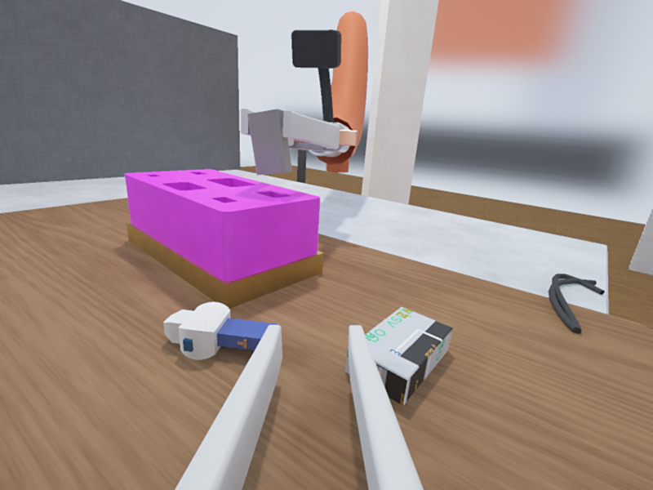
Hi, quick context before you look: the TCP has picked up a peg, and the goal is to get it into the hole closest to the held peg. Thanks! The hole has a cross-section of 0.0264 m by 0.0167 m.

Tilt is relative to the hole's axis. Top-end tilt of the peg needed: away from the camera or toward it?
The top end needs tilting 7° toward the camera.

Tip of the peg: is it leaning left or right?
Right.

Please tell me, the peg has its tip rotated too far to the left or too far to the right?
Too far to the right.
